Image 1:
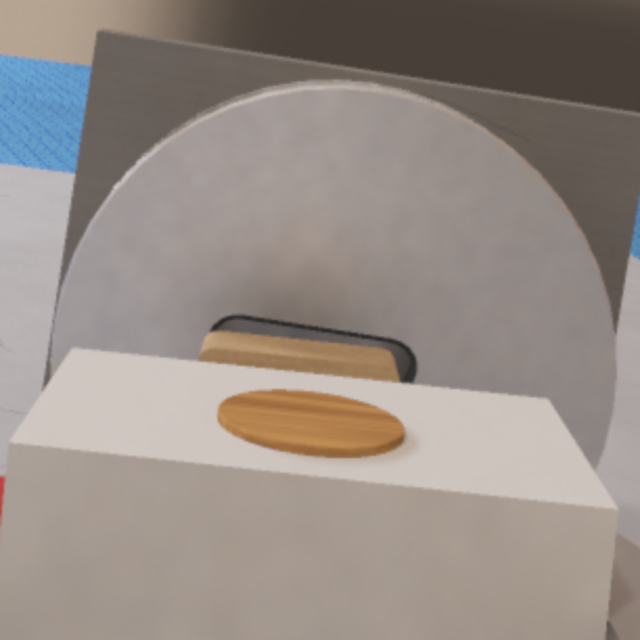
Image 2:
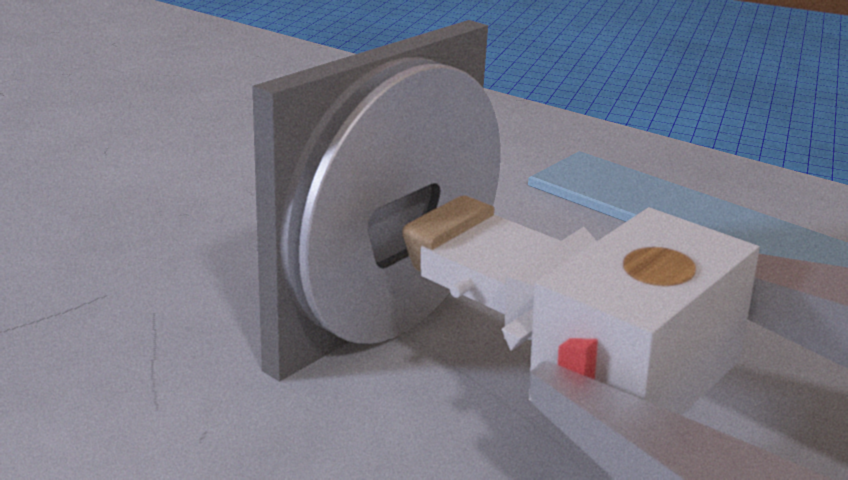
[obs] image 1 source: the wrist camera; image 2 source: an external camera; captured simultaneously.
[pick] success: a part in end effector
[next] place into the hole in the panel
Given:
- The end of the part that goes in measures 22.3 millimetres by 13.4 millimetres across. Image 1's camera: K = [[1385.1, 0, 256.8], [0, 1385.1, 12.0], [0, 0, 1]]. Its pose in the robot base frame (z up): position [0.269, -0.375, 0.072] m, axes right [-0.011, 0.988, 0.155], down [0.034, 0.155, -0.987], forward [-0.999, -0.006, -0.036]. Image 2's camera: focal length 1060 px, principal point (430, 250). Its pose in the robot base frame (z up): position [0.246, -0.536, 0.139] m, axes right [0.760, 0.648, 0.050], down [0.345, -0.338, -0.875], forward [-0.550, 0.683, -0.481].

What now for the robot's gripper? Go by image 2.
Swing the part's back end 2° away from the viewer, pivoting on its leading end. Twist it 3° clockwise, as seen from its back end. Shift the part 1.5 mm toward the bottom of the picture and 3.6 mm away from the viewer. Then slide it straight in.
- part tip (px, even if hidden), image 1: (294, 394)
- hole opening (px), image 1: (305, 395)
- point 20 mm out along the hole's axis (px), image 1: (310, 451)
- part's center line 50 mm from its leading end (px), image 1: (292, 565)
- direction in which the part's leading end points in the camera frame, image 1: [0.03, 0.00, 1.00]
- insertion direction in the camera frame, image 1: [0.01, -0.03, 1.00]
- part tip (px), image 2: (433, 233)
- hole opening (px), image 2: (404, 227)
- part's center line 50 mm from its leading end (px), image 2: (614, 311)
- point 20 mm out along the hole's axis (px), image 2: (468, 256)
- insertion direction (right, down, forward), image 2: [-0.76, -0.35, 0.55]
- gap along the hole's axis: 10.9 mm
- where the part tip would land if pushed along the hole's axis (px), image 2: (399, 218)
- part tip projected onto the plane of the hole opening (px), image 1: (293, 367)
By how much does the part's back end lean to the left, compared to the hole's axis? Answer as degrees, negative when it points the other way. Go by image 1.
1
